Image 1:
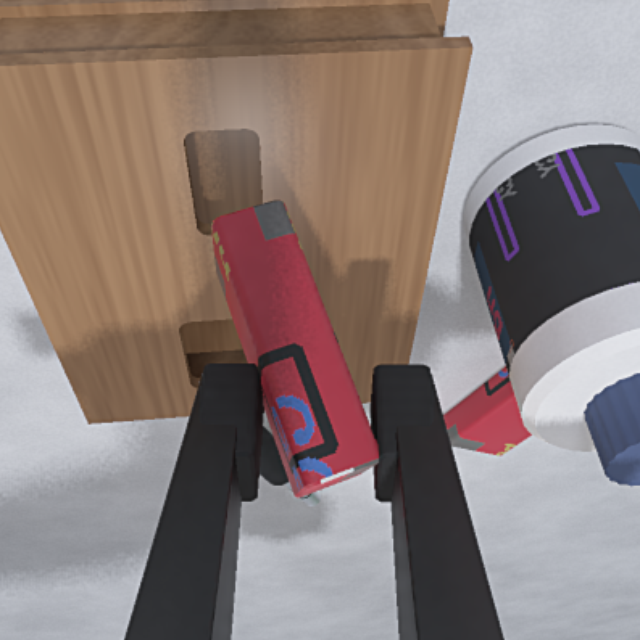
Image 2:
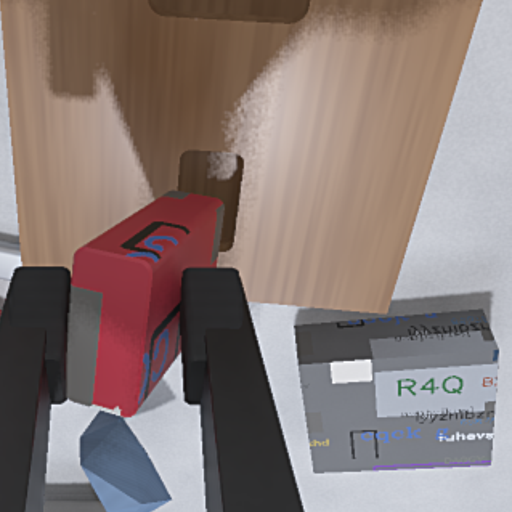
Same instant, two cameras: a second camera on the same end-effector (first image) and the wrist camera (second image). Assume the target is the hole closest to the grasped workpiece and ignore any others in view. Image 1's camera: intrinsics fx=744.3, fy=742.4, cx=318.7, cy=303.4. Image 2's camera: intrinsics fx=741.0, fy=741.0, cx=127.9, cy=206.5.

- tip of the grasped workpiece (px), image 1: [247, 238]
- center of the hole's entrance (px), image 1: [226, 185]
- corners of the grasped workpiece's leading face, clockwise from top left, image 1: [212, 218], [281, 198], [275, 254], [218, 272]
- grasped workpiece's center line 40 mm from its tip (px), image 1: [331, 467]
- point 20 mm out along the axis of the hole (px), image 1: [229, 268]
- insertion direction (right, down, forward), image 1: [-0.10, -0.78, 0.62]
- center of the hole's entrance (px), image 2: [207, 203]
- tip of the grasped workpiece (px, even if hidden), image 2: [188, 254]
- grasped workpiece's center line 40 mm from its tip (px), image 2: [110, 329]
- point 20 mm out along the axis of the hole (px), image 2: [205, 265]
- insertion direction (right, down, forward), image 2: [0.11, -0.58, 0.81]
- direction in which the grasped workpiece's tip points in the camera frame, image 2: [0.35, -0.21, 0.91]
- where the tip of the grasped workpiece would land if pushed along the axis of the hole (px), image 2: [191, 209]
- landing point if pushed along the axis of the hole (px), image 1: [244, 177]
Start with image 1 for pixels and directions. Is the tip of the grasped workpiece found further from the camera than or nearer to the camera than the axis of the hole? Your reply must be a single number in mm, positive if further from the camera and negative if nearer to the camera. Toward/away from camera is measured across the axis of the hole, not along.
-1.9
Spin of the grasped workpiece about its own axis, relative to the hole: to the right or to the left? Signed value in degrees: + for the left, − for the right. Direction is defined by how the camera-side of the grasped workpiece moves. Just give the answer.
+1
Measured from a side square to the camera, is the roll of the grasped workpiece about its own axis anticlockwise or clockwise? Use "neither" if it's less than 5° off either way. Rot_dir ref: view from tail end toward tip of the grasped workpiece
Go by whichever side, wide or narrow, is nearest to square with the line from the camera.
clockwise
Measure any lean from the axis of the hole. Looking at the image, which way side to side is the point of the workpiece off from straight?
Left
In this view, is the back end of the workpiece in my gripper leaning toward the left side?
No
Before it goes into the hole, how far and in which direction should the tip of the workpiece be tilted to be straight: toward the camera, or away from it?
21° away from the camera
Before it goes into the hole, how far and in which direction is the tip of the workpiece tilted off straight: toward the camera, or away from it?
21° toward the camera
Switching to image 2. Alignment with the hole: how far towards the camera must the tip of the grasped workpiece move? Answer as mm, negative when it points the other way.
+1.7
